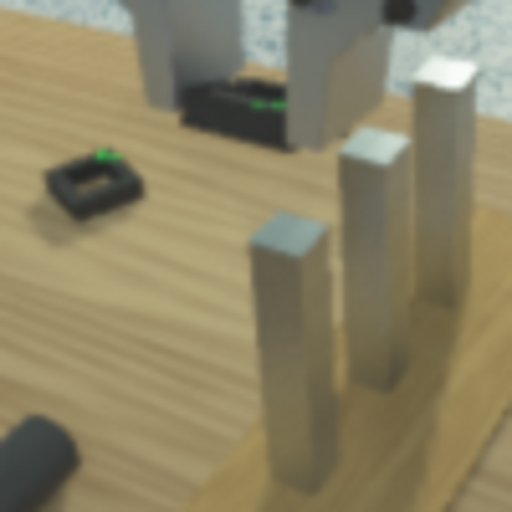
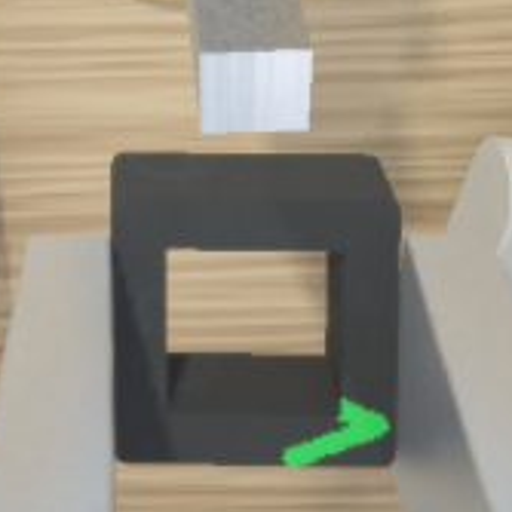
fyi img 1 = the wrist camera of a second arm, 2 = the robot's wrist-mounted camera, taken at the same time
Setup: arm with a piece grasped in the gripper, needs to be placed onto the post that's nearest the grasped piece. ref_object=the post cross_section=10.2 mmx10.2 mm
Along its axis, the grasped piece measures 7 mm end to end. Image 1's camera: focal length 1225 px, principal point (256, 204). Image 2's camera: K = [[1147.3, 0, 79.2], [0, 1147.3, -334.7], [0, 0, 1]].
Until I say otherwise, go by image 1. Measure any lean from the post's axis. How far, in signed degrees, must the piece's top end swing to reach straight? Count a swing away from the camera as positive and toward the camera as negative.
-17.6°
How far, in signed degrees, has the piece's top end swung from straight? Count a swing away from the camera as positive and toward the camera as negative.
+17.6°
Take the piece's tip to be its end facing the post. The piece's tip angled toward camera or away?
toward
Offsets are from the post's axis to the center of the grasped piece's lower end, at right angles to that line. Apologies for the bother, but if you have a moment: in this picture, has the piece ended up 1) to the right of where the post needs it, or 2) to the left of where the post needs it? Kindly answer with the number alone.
2
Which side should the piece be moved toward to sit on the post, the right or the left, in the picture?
right
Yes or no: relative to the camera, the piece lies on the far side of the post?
Yes
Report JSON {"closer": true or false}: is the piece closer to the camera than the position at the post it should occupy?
{"closer": false}
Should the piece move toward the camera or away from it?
toward
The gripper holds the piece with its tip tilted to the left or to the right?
The tip is tilted to the left.
